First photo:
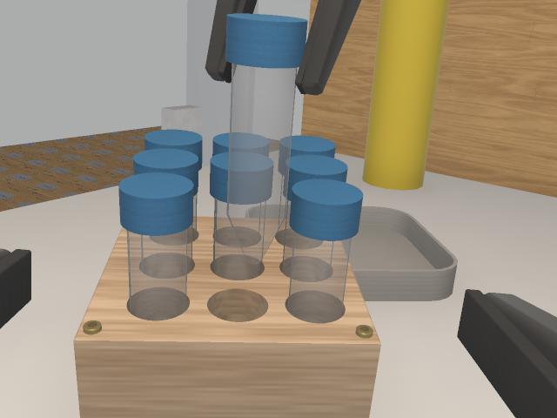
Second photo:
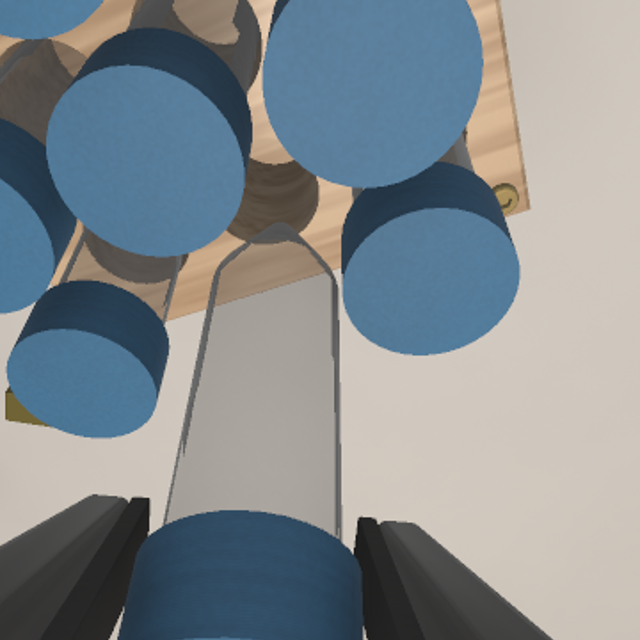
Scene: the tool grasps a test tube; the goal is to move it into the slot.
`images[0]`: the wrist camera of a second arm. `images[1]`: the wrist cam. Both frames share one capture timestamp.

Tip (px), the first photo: [253, 261]
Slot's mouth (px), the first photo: [237, 304]
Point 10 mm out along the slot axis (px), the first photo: [238, 283]

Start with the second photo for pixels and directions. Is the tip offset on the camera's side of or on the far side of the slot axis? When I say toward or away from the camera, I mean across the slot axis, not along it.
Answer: Camera's side
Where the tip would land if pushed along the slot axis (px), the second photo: [285, 185]
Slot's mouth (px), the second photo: [262, 194]

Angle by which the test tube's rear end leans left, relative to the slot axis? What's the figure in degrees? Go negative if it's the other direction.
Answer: 0
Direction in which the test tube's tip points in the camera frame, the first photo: [-0.07, 0.92, 0.39]
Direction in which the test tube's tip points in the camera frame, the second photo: [0.04, -0.73, 0.68]
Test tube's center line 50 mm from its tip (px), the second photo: [263, 417]
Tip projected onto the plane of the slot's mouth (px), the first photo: [251, 304]
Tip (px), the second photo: [280, 235]
